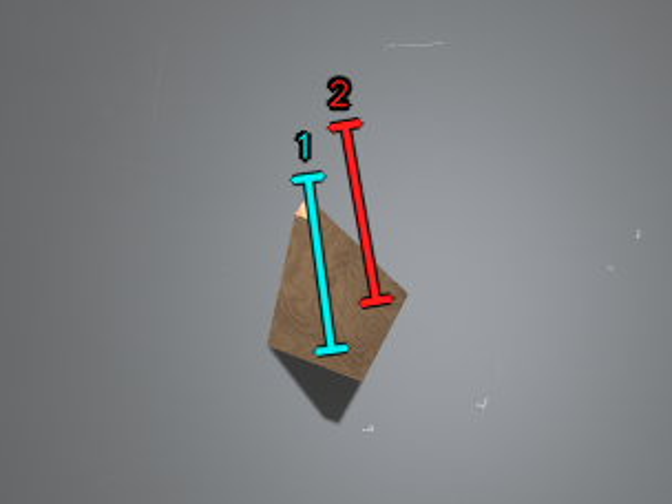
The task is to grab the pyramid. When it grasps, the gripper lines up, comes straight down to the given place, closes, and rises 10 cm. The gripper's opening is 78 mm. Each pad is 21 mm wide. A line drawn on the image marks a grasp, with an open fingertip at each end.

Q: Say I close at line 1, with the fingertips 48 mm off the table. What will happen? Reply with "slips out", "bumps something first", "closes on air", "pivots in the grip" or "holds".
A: holds
